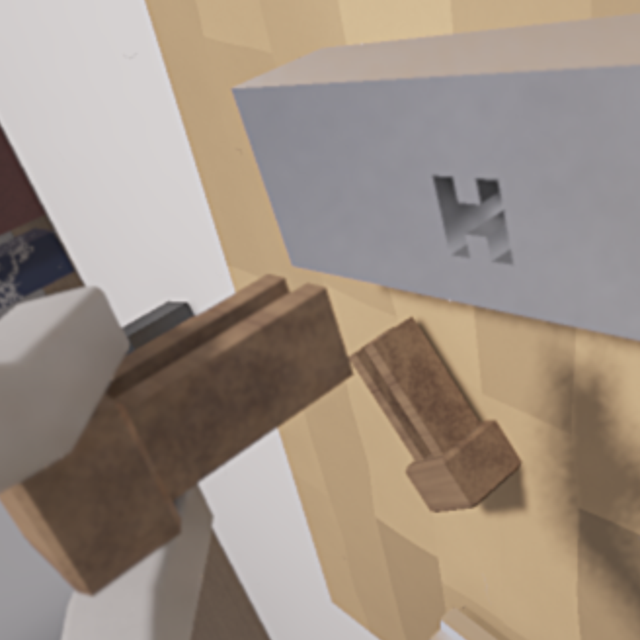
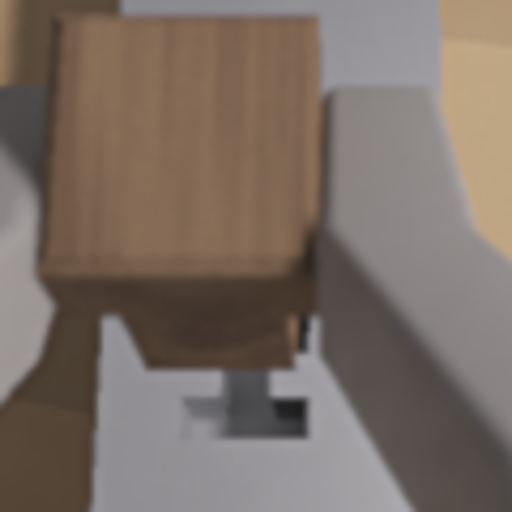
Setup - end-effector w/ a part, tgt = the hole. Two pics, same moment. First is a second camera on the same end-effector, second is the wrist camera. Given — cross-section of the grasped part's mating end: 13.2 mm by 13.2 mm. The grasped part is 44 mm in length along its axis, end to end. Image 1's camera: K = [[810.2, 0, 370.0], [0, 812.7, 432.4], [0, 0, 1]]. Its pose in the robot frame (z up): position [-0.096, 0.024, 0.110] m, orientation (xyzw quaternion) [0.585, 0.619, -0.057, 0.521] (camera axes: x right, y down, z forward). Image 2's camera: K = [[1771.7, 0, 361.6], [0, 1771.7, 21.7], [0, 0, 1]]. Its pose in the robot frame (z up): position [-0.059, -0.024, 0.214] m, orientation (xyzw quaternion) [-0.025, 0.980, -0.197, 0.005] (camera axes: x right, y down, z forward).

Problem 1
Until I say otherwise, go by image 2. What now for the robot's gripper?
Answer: It's lined up and straight, so push it straight in.
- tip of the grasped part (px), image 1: [310, 323]
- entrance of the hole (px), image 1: [472, 219]
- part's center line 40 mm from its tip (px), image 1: [50, 489]
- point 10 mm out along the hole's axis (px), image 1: [429, 248]
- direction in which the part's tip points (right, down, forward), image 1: [0.71, -0.53, 0.45]
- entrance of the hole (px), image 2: [246, 375]
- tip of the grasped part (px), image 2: [223, 297]
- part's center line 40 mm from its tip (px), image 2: [185, 157]
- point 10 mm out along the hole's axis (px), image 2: [240, 356]
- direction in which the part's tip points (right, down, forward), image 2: [-0.01, 0.39, 0.92]
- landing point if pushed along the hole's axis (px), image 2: [246, 373]
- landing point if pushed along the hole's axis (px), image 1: [471, 219]
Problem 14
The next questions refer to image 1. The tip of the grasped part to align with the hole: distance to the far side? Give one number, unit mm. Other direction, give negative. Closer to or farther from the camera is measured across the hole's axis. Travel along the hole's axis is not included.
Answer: 0
